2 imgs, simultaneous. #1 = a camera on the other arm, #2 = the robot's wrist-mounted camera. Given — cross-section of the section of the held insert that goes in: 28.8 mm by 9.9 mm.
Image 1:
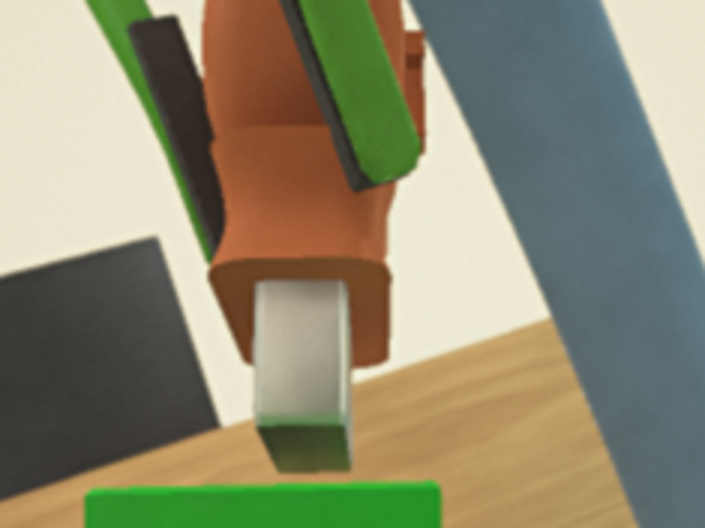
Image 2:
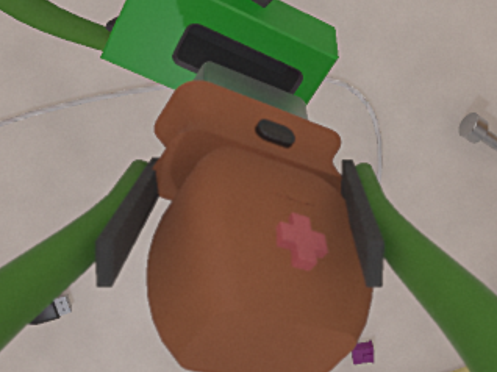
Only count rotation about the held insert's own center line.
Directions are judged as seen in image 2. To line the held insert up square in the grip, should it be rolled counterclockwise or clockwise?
Counterclockwise
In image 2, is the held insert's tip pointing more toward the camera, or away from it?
Away
